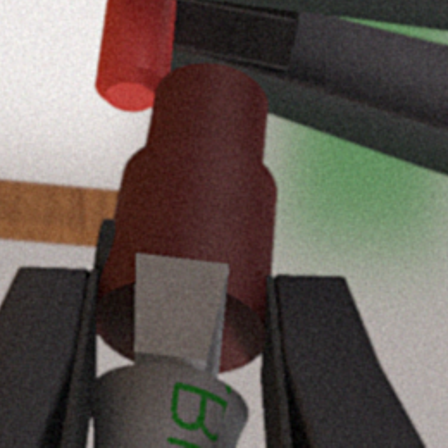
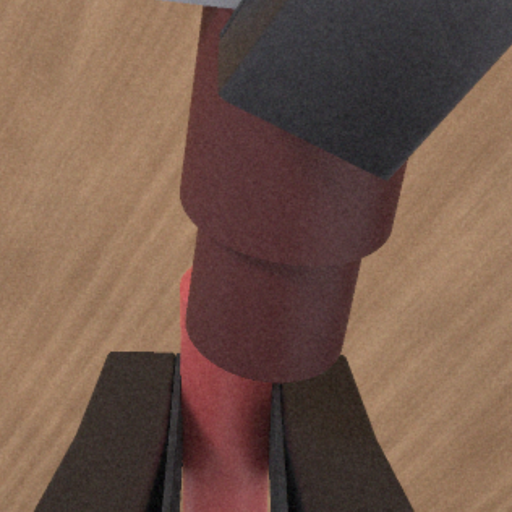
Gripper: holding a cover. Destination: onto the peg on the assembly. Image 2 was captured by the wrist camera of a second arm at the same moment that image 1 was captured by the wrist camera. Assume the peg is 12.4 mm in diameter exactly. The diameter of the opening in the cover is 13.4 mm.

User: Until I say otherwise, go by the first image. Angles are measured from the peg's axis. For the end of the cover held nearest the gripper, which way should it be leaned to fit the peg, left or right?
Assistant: right

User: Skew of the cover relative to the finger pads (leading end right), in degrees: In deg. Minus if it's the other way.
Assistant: 6

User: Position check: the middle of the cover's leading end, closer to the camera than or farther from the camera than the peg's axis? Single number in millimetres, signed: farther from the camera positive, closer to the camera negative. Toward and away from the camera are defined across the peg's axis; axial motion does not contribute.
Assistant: -4.7

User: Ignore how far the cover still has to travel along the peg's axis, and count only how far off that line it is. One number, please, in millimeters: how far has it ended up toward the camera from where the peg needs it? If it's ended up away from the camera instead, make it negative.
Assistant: +4.7 mm

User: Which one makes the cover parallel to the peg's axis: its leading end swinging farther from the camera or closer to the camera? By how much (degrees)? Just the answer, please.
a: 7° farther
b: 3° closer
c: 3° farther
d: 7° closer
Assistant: d

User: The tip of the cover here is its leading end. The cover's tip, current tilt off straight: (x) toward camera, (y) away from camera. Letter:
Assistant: y
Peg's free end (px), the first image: [130, 98]
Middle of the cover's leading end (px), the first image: [211, 102]
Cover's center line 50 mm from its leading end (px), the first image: [169, 395]
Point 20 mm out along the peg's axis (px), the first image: [118, 205]
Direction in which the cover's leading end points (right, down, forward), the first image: [0.12, -0.66, 0.74]
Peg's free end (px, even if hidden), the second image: [227, 274]
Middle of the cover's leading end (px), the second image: [263, 329]
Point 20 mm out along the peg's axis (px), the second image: [229, 141]
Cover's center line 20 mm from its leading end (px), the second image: [290, 180]
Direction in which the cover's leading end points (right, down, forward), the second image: [-0.12, 0.90, 0.41]
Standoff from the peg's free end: 2.8 mm
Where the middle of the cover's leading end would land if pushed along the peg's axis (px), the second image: [263, 348]
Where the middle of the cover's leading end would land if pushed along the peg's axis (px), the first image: [212, 87]
